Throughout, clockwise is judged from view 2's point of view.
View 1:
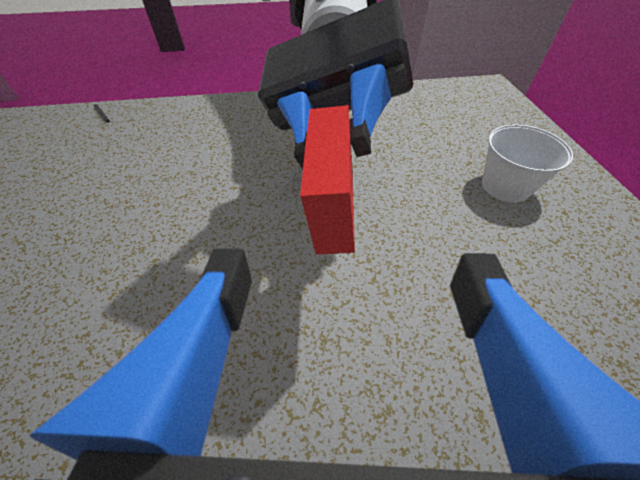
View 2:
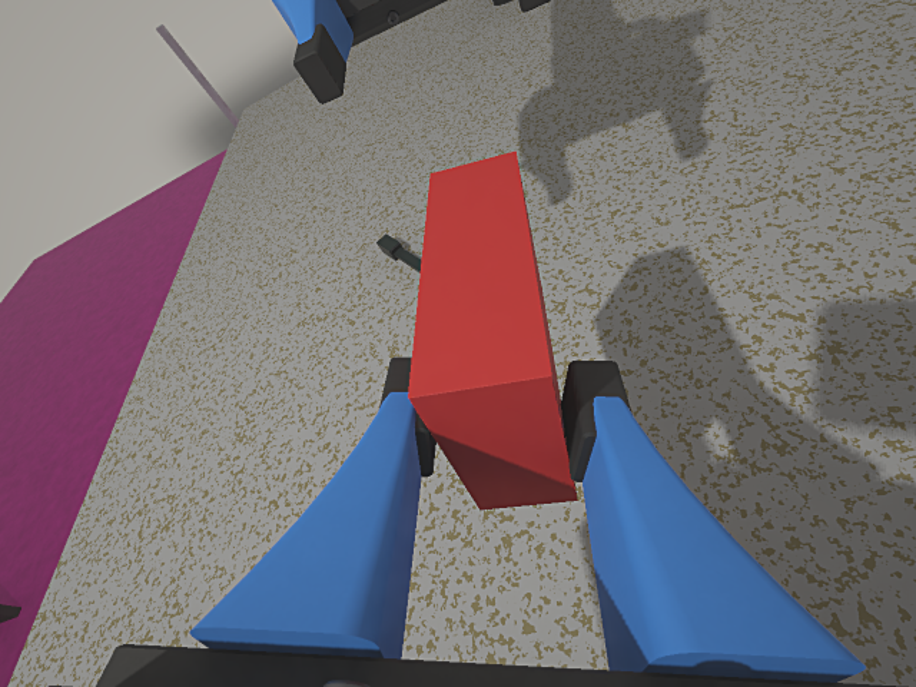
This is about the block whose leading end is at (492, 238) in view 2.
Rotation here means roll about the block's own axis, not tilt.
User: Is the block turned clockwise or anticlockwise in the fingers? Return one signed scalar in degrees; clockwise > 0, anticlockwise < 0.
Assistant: -14
